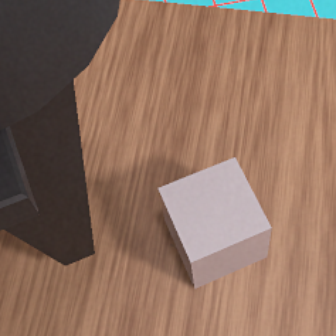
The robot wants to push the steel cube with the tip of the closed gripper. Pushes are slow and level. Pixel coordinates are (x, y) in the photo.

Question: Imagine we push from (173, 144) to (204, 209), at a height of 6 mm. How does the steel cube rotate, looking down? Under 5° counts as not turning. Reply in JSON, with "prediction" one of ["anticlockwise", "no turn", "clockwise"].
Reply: {"prediction": "no turn"}
